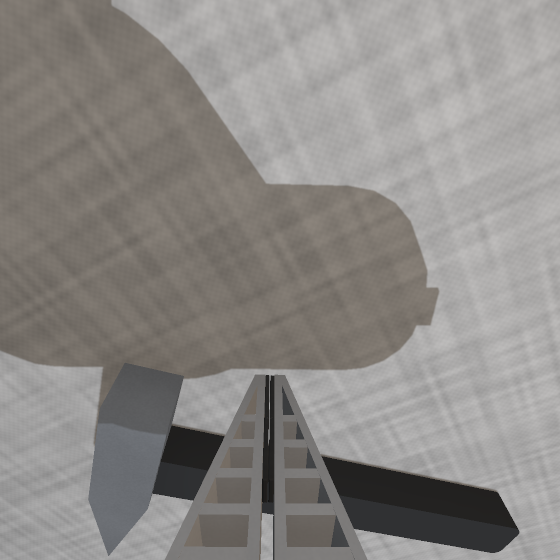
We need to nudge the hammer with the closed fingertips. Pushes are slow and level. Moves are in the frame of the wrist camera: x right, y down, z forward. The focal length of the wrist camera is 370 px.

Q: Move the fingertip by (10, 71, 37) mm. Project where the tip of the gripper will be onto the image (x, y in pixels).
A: (294, 526)

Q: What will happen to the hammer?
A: It slides, and turns clockwise by about 25° (seen from above).
